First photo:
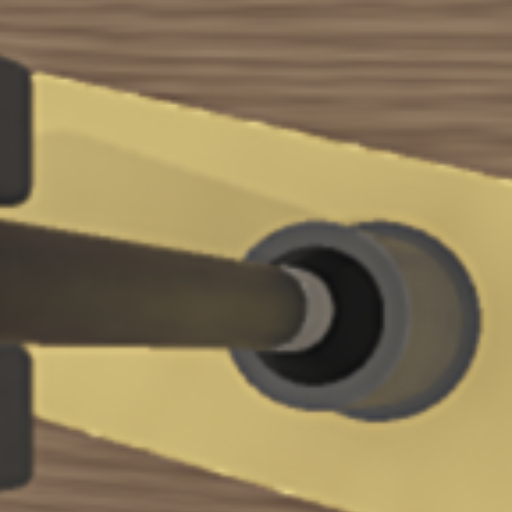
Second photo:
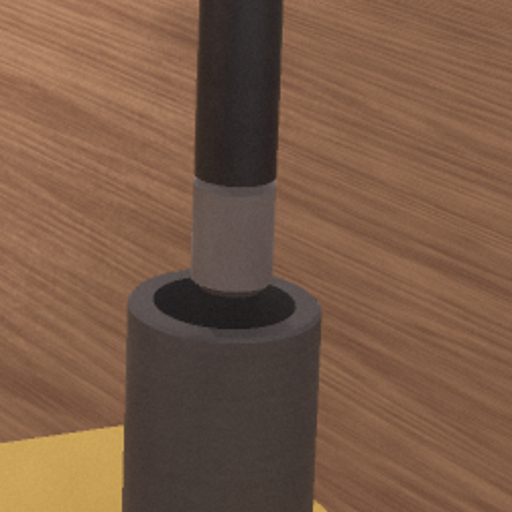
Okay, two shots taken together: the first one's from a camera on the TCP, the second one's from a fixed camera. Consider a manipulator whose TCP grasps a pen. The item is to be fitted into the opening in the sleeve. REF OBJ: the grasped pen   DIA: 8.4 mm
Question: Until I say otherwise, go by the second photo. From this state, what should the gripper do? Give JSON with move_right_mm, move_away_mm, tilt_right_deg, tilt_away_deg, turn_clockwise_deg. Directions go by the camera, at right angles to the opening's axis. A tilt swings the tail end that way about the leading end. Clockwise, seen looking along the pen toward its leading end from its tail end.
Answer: {"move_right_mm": -0.6, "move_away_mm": 1.5, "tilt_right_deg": 0, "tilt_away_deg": 0, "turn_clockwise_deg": 0}
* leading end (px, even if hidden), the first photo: (294, 310)
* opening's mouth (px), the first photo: (314, 316)
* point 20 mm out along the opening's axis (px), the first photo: (267, 311)
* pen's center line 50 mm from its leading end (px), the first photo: (150, 296)
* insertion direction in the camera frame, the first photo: [0.42, 0.00, 0.91]
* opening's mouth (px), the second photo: (224, 301)
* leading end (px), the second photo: (230, 286)
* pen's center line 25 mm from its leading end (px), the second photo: (239, 49)
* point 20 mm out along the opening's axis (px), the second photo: (230, 115)
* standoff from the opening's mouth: 2.3 mm
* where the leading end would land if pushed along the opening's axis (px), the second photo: (230, 307)
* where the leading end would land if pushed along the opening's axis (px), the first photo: (299, 310)
